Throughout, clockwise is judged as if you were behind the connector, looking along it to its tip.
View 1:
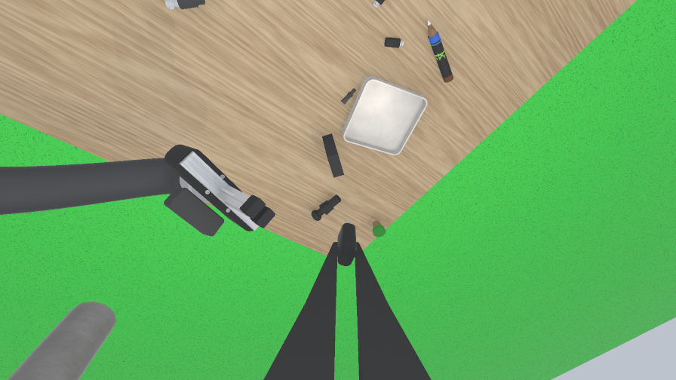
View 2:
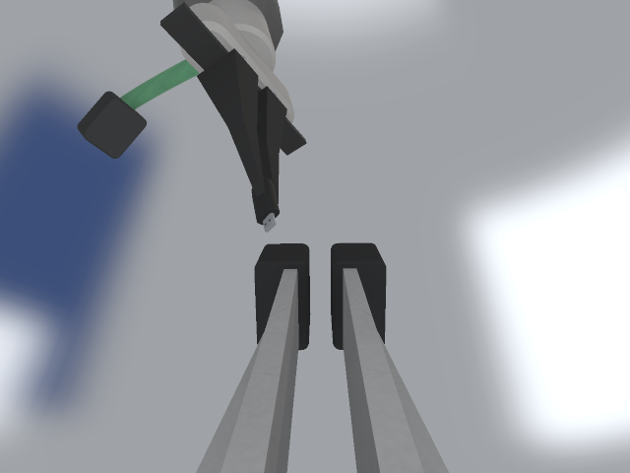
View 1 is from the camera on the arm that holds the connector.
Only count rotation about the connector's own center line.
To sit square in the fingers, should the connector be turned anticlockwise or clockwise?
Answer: anticlockwise
